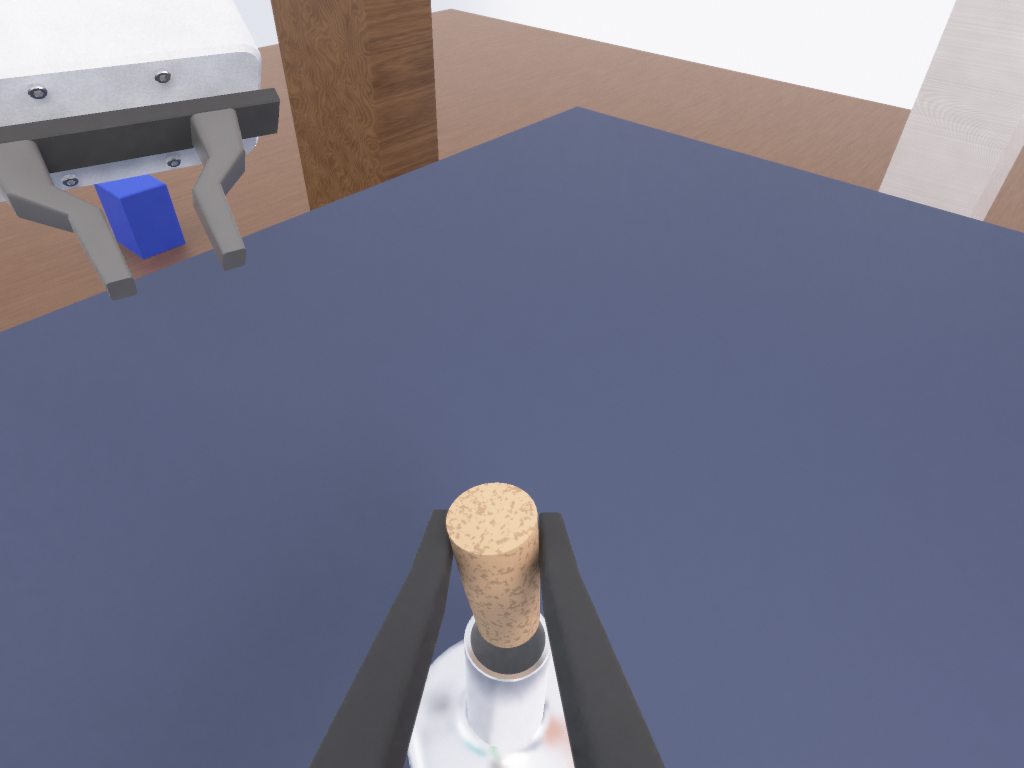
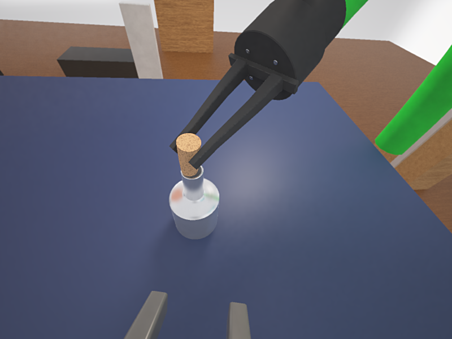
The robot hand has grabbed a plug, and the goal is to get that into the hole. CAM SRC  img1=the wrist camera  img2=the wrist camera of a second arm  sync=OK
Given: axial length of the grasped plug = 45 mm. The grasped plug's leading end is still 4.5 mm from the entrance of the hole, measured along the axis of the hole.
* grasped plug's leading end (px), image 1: (508, 618)
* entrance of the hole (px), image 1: (508, 637)
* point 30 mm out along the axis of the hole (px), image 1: (510, 578)
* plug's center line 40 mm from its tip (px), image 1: (493, 530)
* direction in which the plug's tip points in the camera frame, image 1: [0.09, 0.78, 0.62]
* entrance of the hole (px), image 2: (192, 170)
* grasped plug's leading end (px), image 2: (189, 169)
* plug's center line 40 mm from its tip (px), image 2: (188, 145)
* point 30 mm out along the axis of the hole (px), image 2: (190, 151)
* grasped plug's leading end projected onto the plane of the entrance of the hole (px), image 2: (189, 171)
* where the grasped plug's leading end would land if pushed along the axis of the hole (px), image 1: (508, 626)
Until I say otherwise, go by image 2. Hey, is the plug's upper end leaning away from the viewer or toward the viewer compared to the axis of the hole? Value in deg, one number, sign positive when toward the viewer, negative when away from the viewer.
6.1
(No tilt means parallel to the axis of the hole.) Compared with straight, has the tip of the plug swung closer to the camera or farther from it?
farther
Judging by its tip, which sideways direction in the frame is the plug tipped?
Left
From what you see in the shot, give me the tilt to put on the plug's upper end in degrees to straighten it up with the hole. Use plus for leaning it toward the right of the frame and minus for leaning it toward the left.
-2.6°
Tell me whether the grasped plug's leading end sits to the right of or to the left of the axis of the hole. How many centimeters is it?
left, 0.3 cm
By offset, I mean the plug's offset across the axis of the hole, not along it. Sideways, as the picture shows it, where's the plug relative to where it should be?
Too far left
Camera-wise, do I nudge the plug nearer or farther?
farther
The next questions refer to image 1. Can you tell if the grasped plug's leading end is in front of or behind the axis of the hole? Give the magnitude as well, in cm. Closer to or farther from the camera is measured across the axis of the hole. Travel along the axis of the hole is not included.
behind, 0.4 cm
